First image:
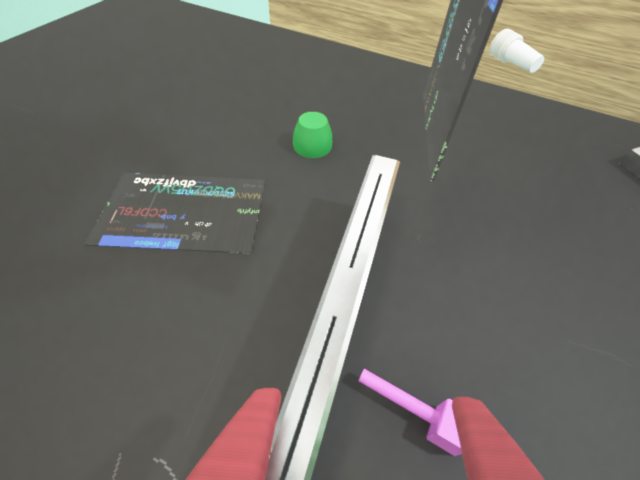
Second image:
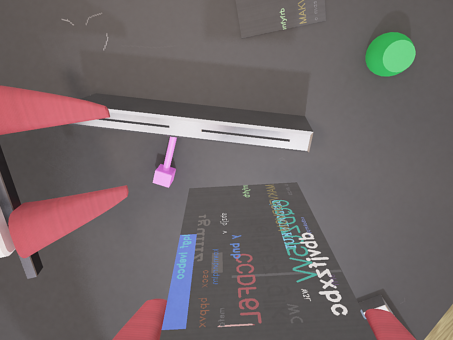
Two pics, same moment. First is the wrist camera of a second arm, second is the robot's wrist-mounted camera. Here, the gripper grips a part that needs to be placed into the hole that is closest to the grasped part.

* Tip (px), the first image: [427, 131]
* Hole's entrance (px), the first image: [367, 215]
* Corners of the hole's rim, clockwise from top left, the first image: [379, 174], [382, 174], [353, 265], [349, 264]
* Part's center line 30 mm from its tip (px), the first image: [462, 23]
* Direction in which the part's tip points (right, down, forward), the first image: [-0.08, 0.69, 0.72]
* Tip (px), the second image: [243, 185]
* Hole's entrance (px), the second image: [245, 135]
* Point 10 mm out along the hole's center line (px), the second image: [244, 140]
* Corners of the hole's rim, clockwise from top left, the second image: [203, 129], [288, 139], [288, 141], [203, 131]
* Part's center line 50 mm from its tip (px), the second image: [253, 252]
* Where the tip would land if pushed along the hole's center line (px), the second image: [246, 154]
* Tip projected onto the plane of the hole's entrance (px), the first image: [398, 218]
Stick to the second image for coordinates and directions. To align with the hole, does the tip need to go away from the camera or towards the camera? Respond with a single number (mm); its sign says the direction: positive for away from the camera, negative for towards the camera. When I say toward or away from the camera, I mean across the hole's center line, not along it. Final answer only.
-12
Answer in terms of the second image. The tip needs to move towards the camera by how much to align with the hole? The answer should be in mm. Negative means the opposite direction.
12
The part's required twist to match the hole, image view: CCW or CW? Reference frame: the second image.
CW
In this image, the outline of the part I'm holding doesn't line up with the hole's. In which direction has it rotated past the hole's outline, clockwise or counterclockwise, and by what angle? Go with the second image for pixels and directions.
Counterclockwise, 8°.
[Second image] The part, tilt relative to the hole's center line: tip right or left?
Left
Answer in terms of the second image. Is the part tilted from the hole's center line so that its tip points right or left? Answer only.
Left
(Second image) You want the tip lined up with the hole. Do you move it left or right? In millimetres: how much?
Left, 3 mm
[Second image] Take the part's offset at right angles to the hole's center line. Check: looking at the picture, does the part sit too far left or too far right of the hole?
Too far right
